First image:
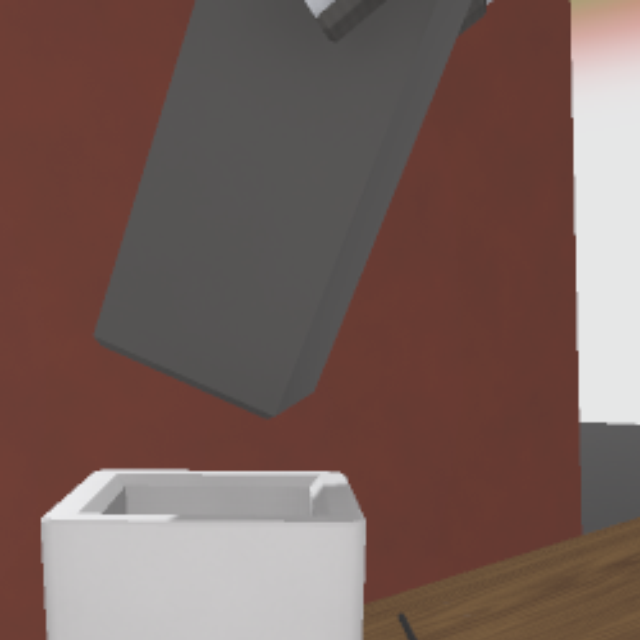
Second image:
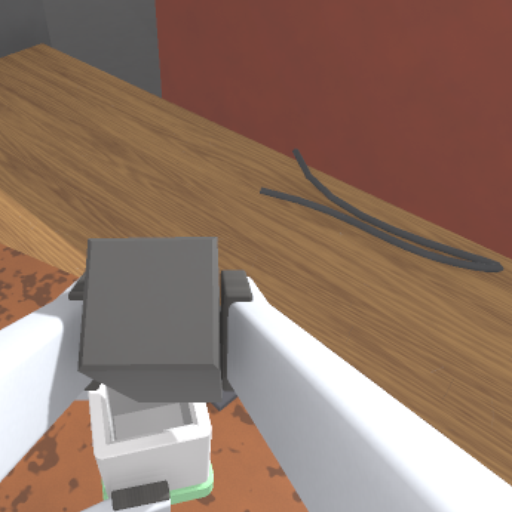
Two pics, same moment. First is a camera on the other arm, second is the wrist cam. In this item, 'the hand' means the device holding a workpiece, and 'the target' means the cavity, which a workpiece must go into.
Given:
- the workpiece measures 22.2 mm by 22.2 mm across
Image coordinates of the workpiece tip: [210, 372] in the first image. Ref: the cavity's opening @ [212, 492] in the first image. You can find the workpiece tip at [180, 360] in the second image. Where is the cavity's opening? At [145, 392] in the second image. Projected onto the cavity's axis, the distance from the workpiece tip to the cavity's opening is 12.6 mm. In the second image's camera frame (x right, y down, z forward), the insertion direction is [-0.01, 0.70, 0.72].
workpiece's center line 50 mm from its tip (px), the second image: [162, 323]
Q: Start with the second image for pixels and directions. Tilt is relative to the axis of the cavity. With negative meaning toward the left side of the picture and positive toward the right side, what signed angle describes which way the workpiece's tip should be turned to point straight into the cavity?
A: -5°
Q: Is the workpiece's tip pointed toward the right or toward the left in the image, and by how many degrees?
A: Toward the right, 5°
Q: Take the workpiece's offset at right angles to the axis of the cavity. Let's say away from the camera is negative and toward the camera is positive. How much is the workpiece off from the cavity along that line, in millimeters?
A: -1.9 mm
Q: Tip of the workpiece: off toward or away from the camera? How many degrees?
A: Away, 21°
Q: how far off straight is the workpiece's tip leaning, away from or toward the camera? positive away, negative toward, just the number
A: +21°
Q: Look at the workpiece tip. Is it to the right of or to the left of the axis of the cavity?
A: right
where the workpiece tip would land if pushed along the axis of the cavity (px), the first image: [210, 476]
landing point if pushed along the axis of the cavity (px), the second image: [181, 382]
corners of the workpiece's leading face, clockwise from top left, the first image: [101, 345], [162, 333], [304, 396], [266, 419]
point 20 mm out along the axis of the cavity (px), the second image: [141, 356]
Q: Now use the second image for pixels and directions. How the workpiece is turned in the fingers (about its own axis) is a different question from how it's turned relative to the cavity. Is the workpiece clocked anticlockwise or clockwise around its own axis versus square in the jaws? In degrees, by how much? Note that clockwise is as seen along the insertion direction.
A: anticlockwise, 1°
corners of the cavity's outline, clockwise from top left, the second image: [101, 364], [177, 350], [193, 421], [110, 439]
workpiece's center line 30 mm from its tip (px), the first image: [302, 114]
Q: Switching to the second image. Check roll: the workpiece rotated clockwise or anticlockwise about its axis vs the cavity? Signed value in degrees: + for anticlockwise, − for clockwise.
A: -13
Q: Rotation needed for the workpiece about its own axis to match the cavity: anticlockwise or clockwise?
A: anticlockwise
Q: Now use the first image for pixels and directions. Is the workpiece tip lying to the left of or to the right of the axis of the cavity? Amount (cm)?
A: left, 0.01 cm
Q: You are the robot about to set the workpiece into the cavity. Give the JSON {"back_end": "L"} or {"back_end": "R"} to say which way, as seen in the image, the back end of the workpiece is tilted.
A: {"back_end": "R"}
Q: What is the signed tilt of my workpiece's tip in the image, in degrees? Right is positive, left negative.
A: -20°
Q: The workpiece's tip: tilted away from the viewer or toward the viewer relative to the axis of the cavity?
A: away
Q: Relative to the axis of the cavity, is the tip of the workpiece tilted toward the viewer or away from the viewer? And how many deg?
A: away, 9°
